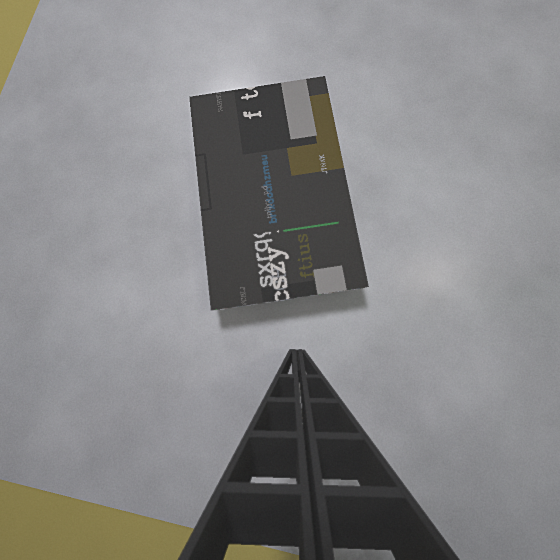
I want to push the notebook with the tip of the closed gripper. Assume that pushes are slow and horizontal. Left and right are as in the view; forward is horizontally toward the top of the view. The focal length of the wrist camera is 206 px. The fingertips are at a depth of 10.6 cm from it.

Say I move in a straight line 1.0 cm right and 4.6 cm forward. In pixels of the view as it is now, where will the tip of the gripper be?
[314, 267]

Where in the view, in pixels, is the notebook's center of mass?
[272, 190]

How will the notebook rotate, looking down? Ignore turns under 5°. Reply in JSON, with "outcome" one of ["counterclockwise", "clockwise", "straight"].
{"outcome": "counterclockwise"}
